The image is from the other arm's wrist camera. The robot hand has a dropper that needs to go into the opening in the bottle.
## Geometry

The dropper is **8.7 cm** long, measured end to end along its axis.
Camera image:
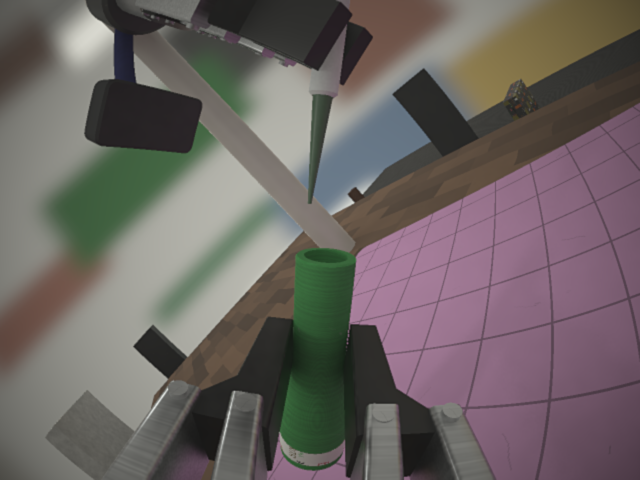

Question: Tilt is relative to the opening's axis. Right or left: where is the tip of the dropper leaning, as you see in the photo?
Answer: left
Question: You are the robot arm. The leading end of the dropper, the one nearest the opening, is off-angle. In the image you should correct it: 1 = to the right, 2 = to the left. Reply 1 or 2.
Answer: 1
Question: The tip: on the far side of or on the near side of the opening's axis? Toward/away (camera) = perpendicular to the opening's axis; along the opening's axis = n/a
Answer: far side
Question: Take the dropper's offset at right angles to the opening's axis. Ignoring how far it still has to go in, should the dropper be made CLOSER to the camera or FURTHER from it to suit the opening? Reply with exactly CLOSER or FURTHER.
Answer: CLOSER
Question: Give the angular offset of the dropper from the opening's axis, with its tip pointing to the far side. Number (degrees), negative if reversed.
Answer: +1
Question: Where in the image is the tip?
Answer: [309, 203]
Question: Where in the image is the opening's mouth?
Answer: [326, 255]
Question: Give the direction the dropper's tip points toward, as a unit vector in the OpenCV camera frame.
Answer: [-0.12, 0.96, 0.27]
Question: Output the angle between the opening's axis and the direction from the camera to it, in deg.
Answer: 73°
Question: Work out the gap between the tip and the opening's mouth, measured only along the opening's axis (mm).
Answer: 13.6 mm
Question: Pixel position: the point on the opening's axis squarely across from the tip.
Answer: [329, 208]
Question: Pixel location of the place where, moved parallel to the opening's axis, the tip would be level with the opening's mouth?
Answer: [307, 247]
